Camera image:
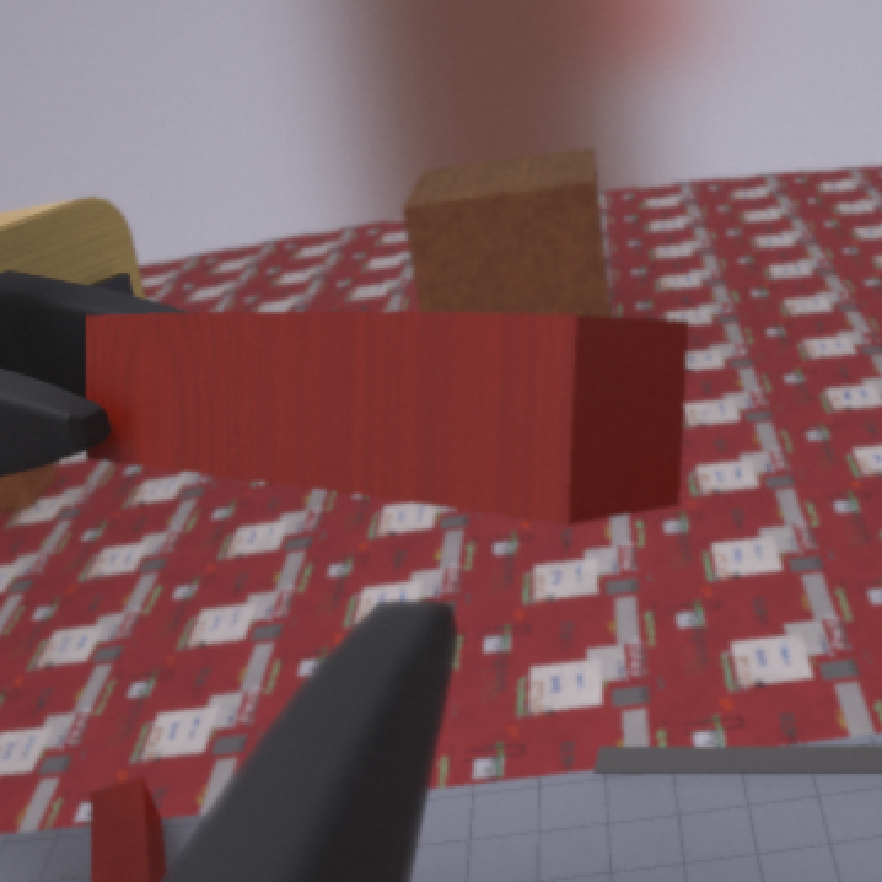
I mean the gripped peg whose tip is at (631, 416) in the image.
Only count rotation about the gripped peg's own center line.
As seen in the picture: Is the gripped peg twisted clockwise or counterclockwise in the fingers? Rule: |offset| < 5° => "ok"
Clockwise
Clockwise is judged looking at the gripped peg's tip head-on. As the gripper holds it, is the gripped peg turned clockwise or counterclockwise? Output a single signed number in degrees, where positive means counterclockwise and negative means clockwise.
-18
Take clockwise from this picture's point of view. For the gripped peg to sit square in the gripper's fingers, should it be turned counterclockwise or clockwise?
Counterclockwise
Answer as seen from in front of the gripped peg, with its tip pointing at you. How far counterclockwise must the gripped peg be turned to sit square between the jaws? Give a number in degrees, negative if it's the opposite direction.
18
